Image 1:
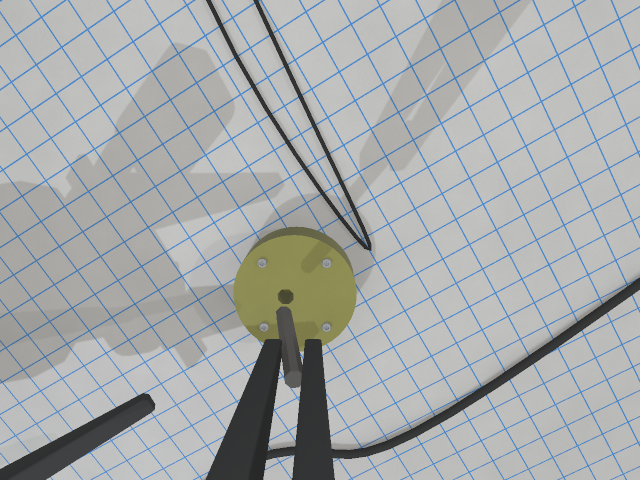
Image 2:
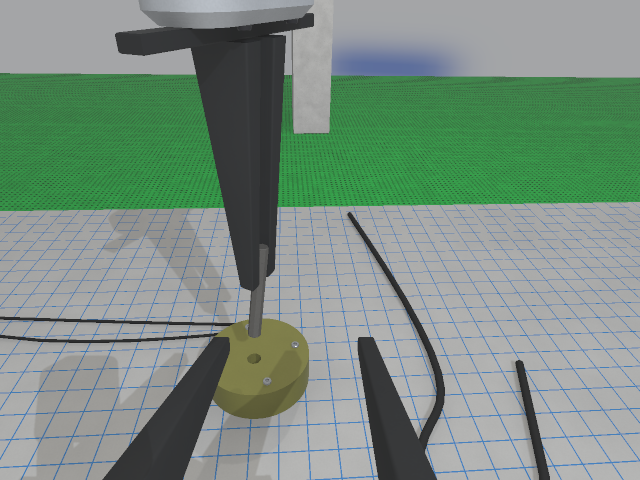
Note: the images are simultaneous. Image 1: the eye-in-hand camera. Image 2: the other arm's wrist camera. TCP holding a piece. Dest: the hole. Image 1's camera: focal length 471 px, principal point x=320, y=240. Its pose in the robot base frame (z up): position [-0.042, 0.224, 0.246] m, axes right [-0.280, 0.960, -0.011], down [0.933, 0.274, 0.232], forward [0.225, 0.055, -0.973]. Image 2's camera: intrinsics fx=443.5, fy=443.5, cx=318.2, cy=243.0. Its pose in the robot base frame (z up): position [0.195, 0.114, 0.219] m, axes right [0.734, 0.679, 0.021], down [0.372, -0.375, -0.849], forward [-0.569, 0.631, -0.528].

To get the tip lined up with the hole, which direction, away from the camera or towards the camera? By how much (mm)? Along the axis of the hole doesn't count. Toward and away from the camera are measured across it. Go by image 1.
Towards, 1 mm

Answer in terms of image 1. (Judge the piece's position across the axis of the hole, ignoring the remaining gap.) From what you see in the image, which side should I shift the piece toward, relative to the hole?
The left

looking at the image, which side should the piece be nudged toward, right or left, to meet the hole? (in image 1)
left
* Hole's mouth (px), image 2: x=254, y=358
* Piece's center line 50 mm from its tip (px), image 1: x=293, y=370
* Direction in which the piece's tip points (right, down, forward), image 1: [-0.14, -0.27, 0.95]
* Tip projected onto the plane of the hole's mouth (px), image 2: x=256, y=358

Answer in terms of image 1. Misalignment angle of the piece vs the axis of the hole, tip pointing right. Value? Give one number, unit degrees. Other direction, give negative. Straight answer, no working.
-9

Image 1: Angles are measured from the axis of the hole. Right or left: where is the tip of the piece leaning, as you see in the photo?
left
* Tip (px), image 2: x=254, y=334
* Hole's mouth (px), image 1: x=285, y=296
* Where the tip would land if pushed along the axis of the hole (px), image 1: x=286, y=298
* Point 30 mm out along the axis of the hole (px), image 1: x=280, y=320
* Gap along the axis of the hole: 19 mm
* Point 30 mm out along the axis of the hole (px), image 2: x=251, y=320
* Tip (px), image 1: x=283, y=313
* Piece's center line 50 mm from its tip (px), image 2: x=260, y=256
